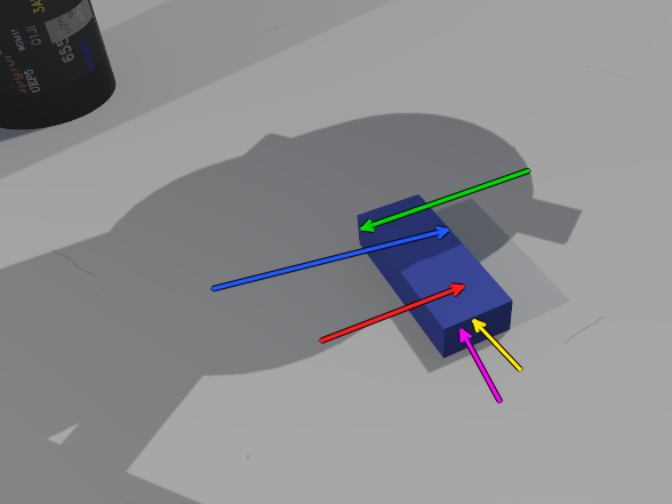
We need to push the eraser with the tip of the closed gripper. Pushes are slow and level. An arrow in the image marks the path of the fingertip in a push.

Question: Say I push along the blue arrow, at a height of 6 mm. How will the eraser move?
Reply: It slides, and turns clockwise by about 55° (seen from above).

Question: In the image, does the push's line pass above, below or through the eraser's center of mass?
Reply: Above it

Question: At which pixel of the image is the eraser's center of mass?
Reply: (430, 269)

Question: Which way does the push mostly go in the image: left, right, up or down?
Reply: right

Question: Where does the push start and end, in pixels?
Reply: From (213, 288) to (447, 230)
